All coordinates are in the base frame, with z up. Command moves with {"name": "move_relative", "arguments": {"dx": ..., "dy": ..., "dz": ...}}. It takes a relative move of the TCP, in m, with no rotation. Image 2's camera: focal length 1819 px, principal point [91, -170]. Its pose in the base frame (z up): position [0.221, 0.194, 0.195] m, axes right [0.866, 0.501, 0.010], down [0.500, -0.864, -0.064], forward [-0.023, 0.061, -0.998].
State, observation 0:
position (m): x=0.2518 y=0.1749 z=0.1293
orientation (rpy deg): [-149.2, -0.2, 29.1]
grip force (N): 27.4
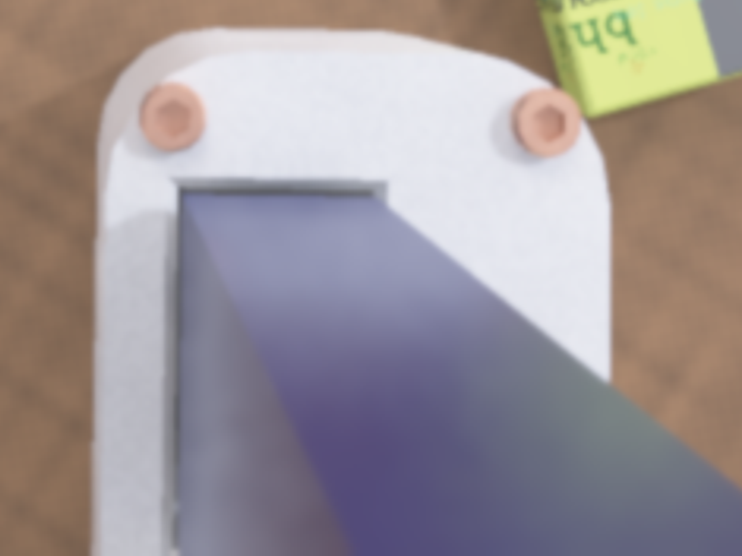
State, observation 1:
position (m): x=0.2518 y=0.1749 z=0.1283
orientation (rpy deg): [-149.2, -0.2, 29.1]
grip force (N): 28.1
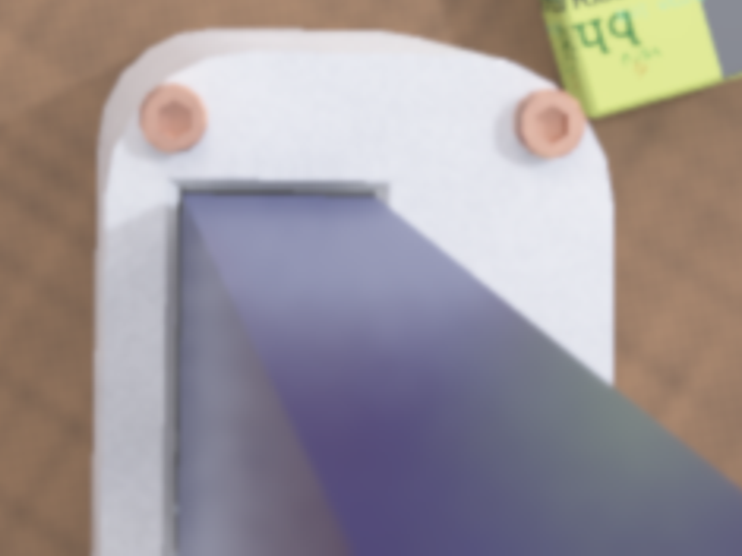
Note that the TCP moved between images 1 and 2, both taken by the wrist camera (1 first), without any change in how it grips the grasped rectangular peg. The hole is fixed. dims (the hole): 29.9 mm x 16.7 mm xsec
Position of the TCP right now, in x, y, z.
x=0.2518 y=0.1749 z=0.1283
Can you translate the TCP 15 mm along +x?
{"name": "move_relative", "arguments": {"dx": 0.0150, "dy": 0.0000, "dz": 0.0000}}
